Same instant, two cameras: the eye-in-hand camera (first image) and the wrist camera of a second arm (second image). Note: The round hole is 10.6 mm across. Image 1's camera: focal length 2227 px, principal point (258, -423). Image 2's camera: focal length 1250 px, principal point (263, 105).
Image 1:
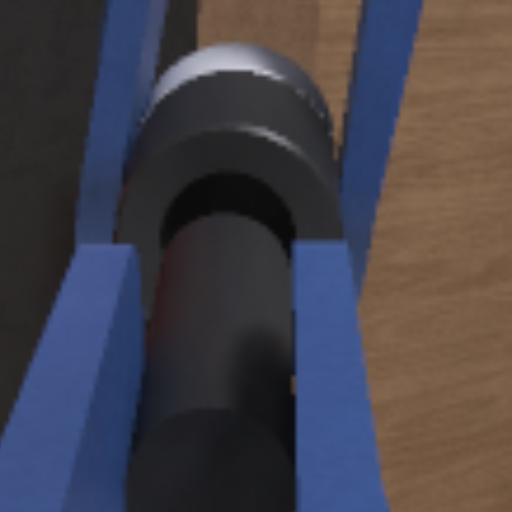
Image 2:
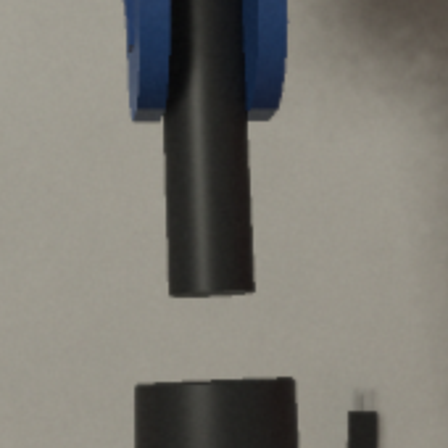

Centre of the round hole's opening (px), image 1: (228, 239)
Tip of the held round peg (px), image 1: (224, 279)
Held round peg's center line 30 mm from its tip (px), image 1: (214, 437)
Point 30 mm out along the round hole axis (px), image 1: (216, 380)
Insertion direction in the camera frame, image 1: [0.01, 0.00, 1.00]
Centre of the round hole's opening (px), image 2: (214, 380)
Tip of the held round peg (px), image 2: (211, 294)
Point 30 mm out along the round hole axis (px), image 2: (206, 115)
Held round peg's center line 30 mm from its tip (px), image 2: (202, 36)
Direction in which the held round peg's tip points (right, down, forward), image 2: [0.05, 0.98, -0.22]
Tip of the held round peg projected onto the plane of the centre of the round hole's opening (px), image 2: (214, 380)
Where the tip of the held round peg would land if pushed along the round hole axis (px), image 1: (228, 240)

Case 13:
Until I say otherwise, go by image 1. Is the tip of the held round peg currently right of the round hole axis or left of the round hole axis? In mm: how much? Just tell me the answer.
0.0 mm
